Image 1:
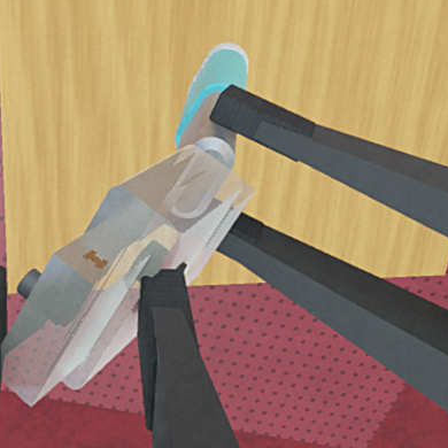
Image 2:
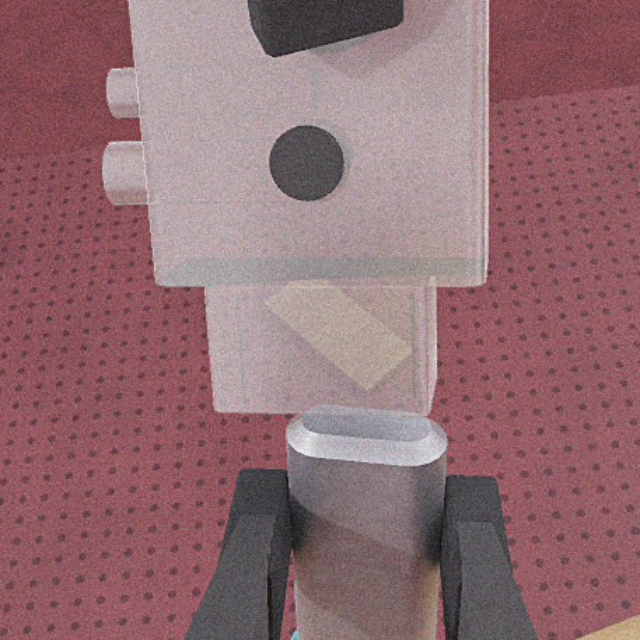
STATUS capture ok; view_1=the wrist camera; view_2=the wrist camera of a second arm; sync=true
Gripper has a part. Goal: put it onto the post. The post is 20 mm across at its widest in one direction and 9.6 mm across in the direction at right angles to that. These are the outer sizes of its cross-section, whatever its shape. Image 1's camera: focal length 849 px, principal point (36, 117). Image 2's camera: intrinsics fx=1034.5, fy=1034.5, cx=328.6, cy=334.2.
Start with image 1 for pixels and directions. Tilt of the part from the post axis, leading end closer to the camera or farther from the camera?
Farther
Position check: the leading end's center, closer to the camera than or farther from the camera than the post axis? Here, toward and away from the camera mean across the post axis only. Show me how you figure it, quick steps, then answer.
Image 1: leading end at (197, 214), post at (198, 181)
Image 2: leading end at (329, 393), post at (366, 422)
Let g be the gap along the axis, d the offset away from image 1's camera, and s the offset to the right in image 1
s ≈ 1.1 mm
In image 1 it looks 6.6 mm out along the axis: 0.35 g + 0.94 d - 0.01 s = 6.6
In image 2 it looks 3.4 mm out along the axis: 0.77 g - 0.14 d - 0.63 s = 3.4
Solving: g = 6.2 mm, d = 4.7 mm
So: Farther
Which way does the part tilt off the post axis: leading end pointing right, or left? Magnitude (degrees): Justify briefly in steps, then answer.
Leading end at (197, 214)
50 mm back along its center line: (83, 300)
If it were straight, that would be at (174, 340)
The difference has a component of 98.0 px left
At about 6.56 px/mm, that's 98.0 / 6.56 = 14.9 mm
Its back end leans asin(14.9 / 50) = 17° that way, so its leading end points right
So: Right, 17°
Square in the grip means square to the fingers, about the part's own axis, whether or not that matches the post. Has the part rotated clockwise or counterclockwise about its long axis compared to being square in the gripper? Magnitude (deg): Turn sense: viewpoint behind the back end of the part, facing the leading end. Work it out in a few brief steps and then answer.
Across its leading end, its midline runs from (170, 193) to (225, 234)
Square in the fingers, that would run from (165, 208) to (230, 219)
So it's rolled about 29° clockwise
So: Clockwise, 29°
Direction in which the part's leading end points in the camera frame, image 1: [0.52, -0.18, 0.84]
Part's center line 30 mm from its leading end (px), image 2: (317, 134)
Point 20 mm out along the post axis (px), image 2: (366, 284)
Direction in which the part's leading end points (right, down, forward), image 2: [0.04, 0.95, 0.30]
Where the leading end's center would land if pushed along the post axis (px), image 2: (330, 434)
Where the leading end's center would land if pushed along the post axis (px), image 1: (199, 203)
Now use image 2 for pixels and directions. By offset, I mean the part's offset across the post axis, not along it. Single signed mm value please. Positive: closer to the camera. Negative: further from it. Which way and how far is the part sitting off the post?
2.0
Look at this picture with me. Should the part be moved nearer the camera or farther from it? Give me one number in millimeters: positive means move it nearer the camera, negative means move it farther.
-2.0 mm
